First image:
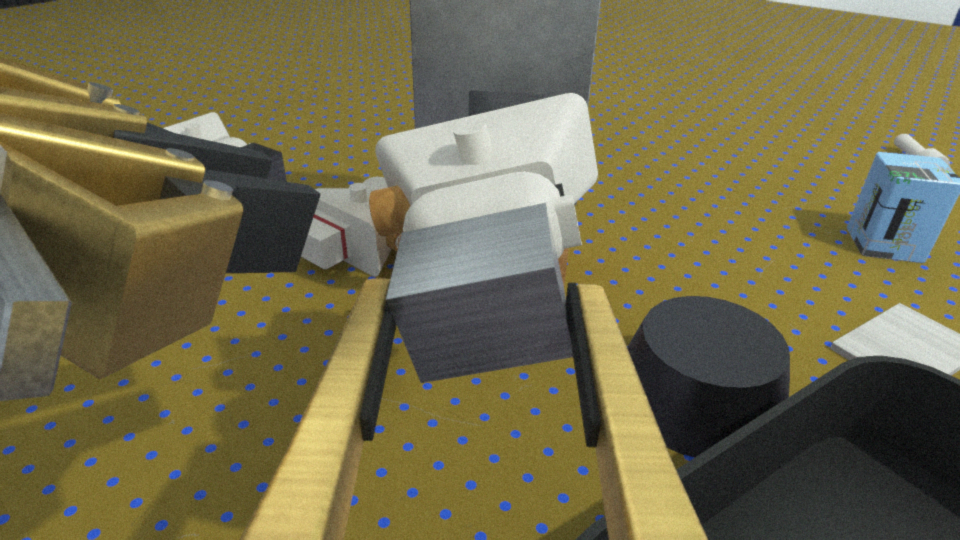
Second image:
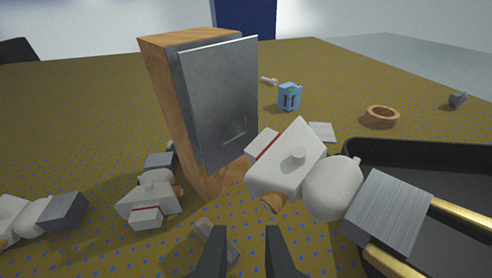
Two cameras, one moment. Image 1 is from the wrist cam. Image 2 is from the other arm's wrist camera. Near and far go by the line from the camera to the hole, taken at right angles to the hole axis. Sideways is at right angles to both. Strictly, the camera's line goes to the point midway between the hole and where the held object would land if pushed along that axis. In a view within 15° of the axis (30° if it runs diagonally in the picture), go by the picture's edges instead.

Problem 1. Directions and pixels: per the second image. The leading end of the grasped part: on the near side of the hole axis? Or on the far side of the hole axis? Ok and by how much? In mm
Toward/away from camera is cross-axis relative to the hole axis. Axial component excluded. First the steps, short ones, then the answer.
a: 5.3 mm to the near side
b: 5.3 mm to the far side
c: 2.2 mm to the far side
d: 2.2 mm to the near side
The second image: tip at (257, 145), hole at (234, 130)
The first image: tip at (488, 139), hole at (506, 117)
Let g be the gap along the axis, d the offset away from the second image's camera, and s the offset downward in the second image
s ≈ 0.3 mm
In the second image it looks 17.2 mm out along the axis: 0.75 g + 0.66 d = 17.2
In the first image it looks -4.0 mm across the axis (right is positive): 0.72 d - 0.69 s = -4.0
Solving: g = 27.6 mm, d = -5.3 mm
=> a

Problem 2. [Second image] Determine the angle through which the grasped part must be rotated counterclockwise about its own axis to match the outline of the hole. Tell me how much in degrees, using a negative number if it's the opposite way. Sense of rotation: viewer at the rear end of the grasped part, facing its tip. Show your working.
Across its tip, its midline runs from (246, 156) to (267, 134)
Matched to the hole, that would run from (245, 153) to (267, 137)
So it's rolled about 15° counterclockwise
=> -15

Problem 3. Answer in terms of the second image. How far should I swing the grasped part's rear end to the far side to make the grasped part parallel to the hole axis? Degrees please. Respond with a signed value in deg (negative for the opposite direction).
-3

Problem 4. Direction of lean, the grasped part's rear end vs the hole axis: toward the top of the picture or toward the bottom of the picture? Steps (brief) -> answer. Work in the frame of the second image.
Tip at (257, 145)
50 mm back along its center line: (333, 188)
If it were straight, that would be at (329, 192)
The difference has a component of 5.3 px toward the top of the picture
At about 2.05 px/mm, that's 5.3 / 2.05 = 2.6 mm
Its rear end leans asin(2.6 / 50) = 3° that way, so its tip points toward the bottom of the picture
=> up

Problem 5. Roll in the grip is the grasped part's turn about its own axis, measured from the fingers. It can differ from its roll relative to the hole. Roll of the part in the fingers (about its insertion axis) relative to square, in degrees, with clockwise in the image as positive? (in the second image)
-15°

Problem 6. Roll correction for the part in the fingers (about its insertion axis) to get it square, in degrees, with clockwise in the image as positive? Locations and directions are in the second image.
15°
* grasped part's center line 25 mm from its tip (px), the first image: (487, 180)
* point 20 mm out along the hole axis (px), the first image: (502, 142)
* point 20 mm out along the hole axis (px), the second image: (253, 142)
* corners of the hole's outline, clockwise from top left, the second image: (220, 127), (246, 114), (247, 132), (223, 145)
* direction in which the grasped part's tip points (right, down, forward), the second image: [-0.72, -0.40, 0.57]
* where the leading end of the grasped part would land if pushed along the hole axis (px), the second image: (230, 128)
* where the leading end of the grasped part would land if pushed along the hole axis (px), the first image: (495, 105)
